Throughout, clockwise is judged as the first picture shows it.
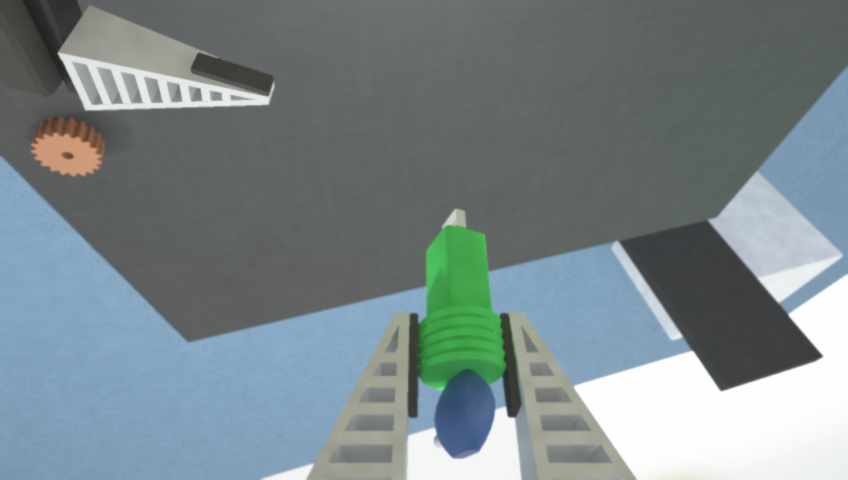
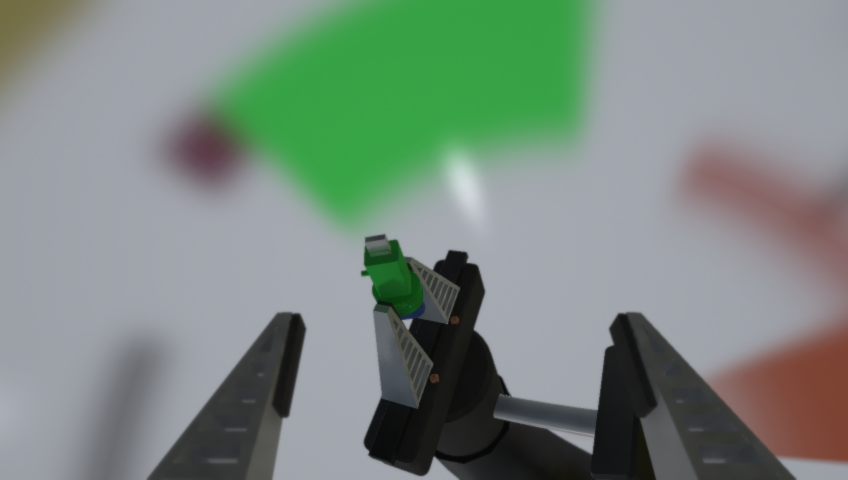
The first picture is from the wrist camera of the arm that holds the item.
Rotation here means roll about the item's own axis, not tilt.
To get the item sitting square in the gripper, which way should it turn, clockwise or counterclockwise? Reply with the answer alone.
Counterclockwise

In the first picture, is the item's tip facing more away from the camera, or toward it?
Away

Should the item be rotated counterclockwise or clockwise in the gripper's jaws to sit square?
Counterclockwise
